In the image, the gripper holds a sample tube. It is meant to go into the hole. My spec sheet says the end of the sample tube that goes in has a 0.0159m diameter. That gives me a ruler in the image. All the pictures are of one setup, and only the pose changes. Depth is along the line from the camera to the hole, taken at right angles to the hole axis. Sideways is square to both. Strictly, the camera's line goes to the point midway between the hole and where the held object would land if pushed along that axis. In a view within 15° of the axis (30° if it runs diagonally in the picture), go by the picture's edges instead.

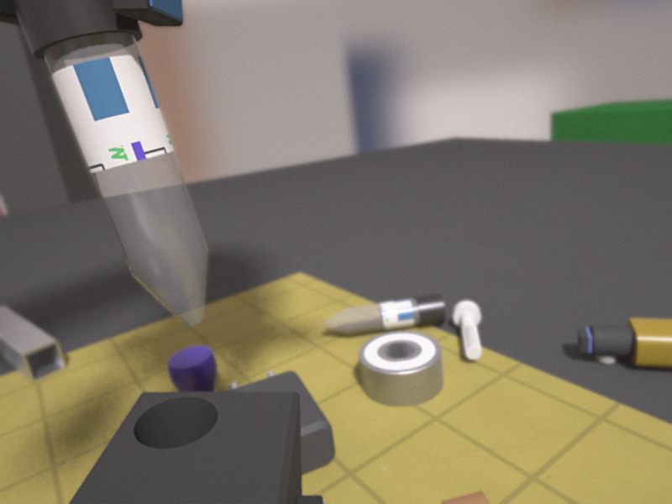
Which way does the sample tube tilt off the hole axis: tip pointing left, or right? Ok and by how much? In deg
13 deg right
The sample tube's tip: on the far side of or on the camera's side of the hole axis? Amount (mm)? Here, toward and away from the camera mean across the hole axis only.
0.8 mm to the far side
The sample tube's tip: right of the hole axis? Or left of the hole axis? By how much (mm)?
5.9 mm right
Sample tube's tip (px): (193, 322)
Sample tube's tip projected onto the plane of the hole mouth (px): (203, 413)
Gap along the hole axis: 23.3 mm

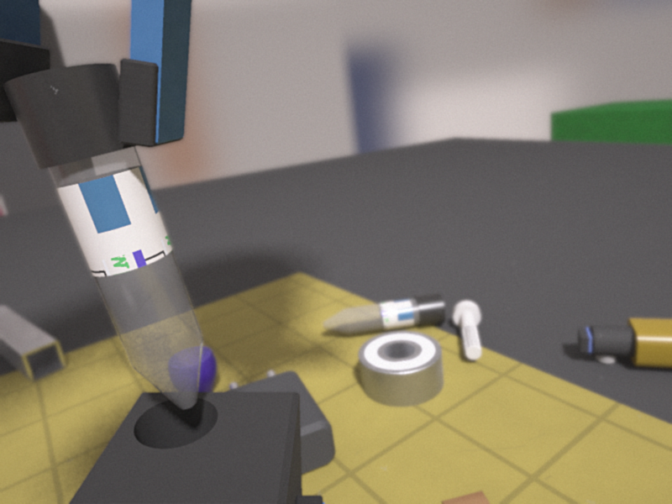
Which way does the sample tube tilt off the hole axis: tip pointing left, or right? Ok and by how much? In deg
12 deg right
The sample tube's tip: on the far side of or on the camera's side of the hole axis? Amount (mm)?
0.9 mm to the far side
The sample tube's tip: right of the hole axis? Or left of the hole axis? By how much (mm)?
2.9 mm right
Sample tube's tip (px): (188, 403)
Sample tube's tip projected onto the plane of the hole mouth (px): (189, 415)
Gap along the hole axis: 3.2 mm

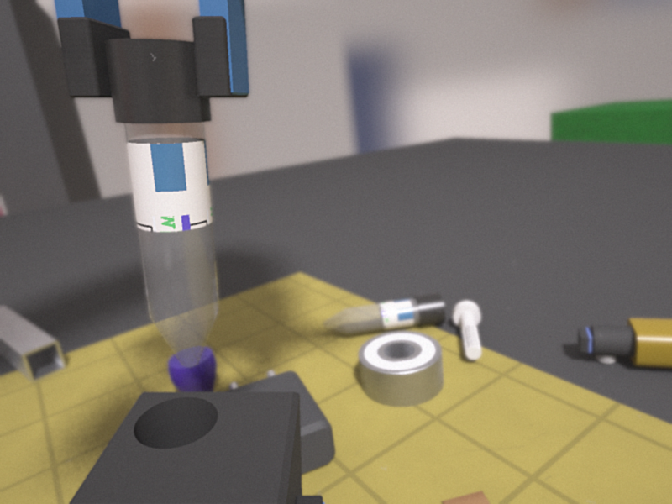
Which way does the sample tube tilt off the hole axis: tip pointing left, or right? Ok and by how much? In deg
0 deg
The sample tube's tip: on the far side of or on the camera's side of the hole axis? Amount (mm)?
11.0 mm to the far side
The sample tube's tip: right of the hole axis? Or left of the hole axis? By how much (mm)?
4.5 mm right
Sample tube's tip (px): (190, 363)
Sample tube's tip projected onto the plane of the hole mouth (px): (193, 390)
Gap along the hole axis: 7.8 mm
